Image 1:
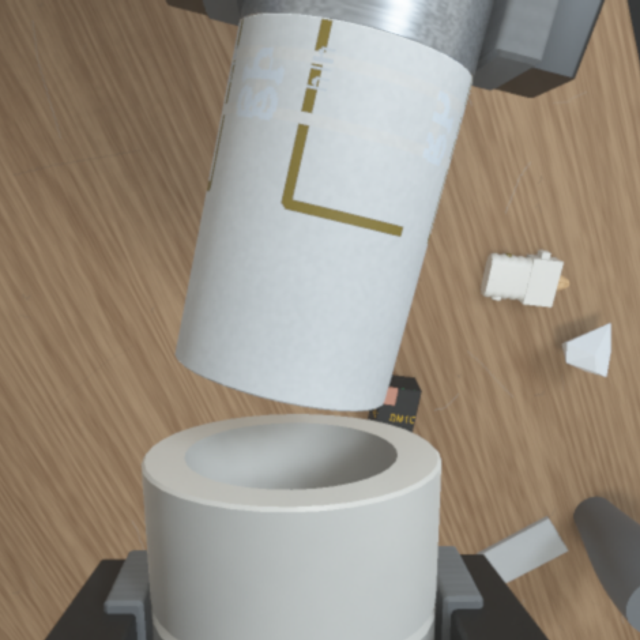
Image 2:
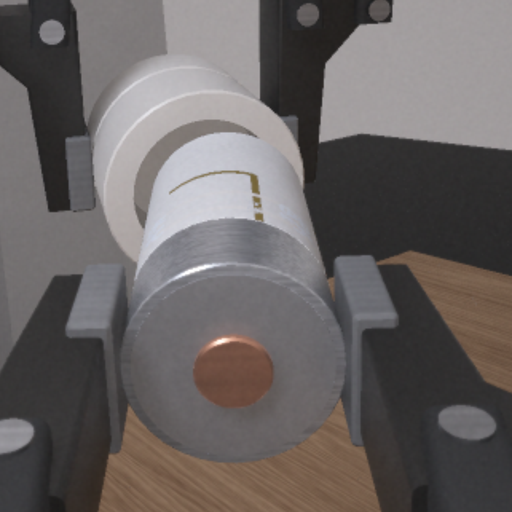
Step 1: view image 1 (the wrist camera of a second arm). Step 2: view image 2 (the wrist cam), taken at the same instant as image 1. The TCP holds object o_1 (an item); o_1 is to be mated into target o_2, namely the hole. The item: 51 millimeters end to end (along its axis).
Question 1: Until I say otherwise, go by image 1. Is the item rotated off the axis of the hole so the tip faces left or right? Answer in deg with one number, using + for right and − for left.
-13.9

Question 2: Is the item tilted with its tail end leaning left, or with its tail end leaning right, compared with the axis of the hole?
Right

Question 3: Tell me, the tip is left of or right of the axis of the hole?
Left

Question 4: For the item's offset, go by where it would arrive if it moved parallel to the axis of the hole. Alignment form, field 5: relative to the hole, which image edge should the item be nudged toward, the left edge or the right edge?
Right edge

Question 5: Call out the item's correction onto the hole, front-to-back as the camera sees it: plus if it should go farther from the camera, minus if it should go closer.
+1.0 mm

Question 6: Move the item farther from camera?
Yes

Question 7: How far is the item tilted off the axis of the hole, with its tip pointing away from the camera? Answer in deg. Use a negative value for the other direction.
0.5
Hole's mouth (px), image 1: [290, 451]
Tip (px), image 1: [279, 377]
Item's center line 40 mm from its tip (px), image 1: [362, 25]
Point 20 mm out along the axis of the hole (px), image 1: [288, 293]
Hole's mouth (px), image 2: [207, 190]
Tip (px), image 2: [227, 204]
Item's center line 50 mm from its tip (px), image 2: [233, 368]
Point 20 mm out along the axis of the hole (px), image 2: [236, 234]
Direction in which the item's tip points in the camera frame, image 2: [0.01, -0.28, 0.96]
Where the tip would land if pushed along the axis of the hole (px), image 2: [213, 184]
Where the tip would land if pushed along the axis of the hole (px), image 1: [281, 454]
